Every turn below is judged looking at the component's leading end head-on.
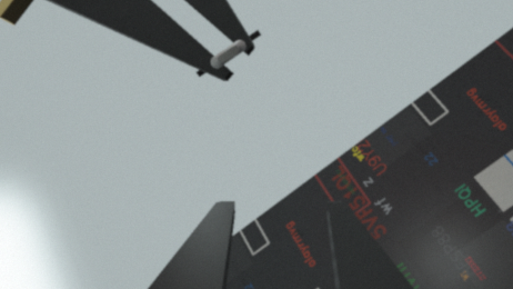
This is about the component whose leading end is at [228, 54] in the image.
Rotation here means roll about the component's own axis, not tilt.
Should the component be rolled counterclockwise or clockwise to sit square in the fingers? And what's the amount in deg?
counterclockwise, 16 degrees
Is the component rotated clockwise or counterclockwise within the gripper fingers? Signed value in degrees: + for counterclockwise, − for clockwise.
-16
